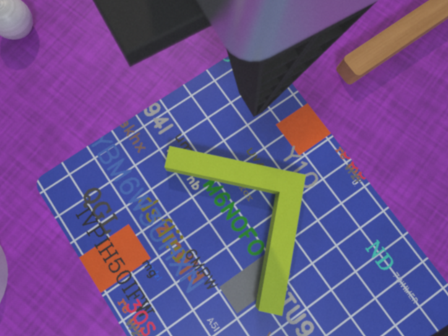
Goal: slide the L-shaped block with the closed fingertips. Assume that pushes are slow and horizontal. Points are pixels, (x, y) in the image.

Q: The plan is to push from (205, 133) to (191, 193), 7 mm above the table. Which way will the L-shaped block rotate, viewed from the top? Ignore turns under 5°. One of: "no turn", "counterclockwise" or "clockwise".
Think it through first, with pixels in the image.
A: In the image, it goes mostly down.
The center of mass is at (253, 207).
The push's line passes left of the center of mass.
Pushing down, left of the center of mass, turns it counterclockwise.
Answer: counterclockwise
